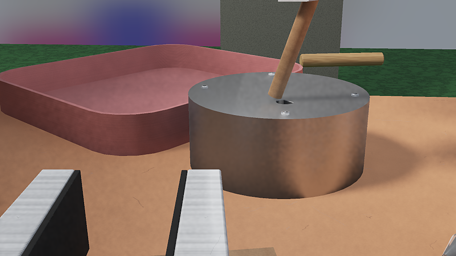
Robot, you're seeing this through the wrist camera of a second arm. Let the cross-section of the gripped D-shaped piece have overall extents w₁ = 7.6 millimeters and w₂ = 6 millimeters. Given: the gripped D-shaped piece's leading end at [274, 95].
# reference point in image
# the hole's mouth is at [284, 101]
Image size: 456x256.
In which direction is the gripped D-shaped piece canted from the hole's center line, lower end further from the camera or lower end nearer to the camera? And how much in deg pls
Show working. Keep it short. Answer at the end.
If it were straight, the gripped D-shaped piece would be seen about 75° from end-on
It's seen about 70° from end-on
Its top leans 75 - 70 = 5° nearer to the camera, so its lower end points further from the camera
=> further, 5 degrees

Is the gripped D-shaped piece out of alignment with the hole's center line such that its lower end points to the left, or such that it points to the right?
left

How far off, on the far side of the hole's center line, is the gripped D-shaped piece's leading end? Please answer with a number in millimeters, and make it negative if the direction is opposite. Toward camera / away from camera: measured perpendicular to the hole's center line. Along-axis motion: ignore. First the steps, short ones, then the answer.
Lower end at [274, 95], hole at [284, 101]
Gap along the axis ≈ 2.3 mm
Pushed straight in, it lands at [274, 99]
Its miss has a component of 1.8 px further from the camera
Scale that way ≈ 0.52 px/mm
Offset = 1.8 / 0.52 = 3.5 mm
=> +3.5
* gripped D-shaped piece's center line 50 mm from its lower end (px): [309, 3]
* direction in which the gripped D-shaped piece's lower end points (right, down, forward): [-0.29, 0.85, 0.43]
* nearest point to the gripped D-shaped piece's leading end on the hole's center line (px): [284, 97]
